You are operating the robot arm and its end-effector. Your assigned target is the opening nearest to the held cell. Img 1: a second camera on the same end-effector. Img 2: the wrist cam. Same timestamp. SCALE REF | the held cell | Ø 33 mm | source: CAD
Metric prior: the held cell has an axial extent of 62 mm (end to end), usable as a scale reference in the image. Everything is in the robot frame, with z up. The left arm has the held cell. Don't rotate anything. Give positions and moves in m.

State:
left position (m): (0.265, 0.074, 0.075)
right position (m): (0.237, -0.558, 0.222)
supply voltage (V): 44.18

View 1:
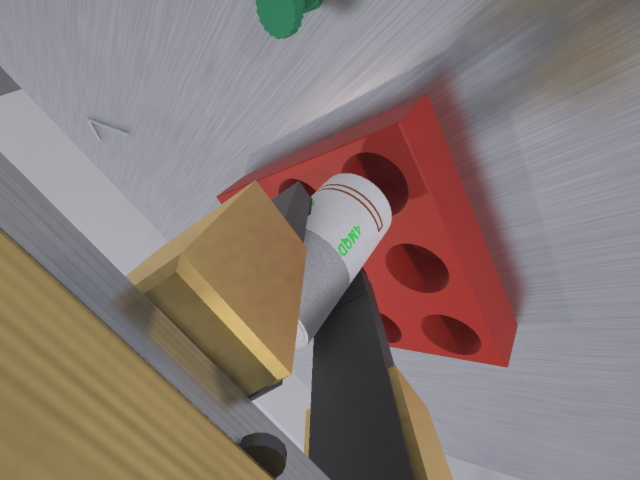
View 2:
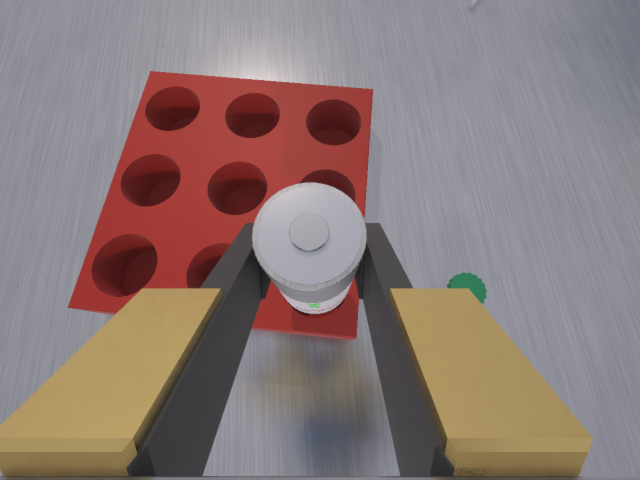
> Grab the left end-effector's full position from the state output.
(0.265, 0.074, 0.075)
